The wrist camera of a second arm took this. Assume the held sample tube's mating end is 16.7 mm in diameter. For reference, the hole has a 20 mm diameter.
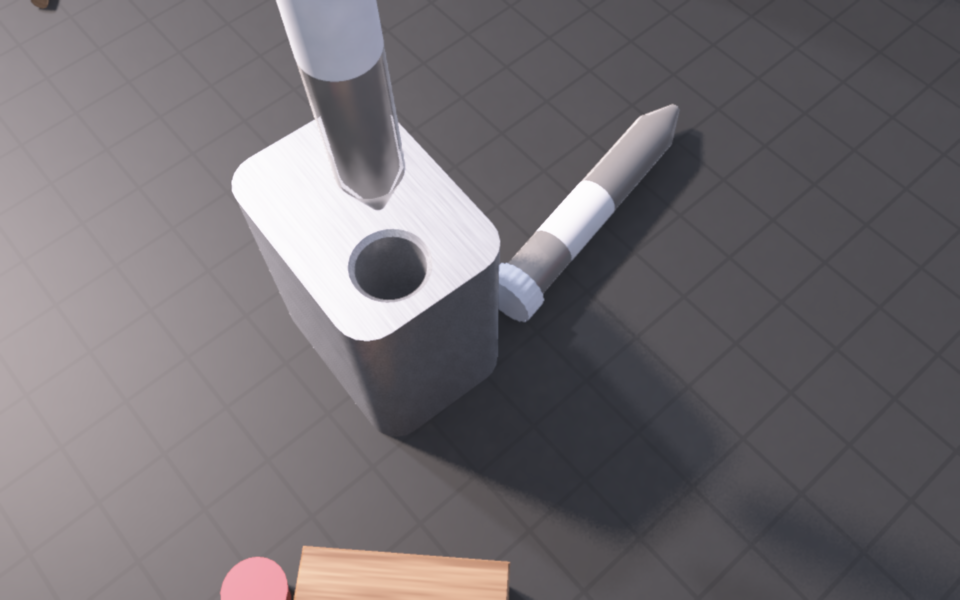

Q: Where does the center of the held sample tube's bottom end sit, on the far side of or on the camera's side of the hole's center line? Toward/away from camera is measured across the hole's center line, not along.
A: far side

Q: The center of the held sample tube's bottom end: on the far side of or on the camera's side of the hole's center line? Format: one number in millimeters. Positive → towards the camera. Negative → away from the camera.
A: -2

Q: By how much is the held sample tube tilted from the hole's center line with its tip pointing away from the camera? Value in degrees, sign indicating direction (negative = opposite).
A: 1

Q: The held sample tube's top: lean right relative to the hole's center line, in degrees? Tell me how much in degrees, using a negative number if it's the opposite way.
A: -1

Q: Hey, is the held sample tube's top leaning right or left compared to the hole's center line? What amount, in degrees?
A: 1° left
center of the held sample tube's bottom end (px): [378, 203]
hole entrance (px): [390, 264]
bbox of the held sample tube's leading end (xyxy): [369, 196, 386, 210]
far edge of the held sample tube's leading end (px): [376, 196]
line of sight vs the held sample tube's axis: 33°
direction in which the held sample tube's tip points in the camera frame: [0.03, 0.43, 0.90]
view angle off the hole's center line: 30°
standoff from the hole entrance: 28 mm
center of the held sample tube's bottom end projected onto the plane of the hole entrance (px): [389, 259]
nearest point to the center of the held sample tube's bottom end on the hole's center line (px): [378, 209]
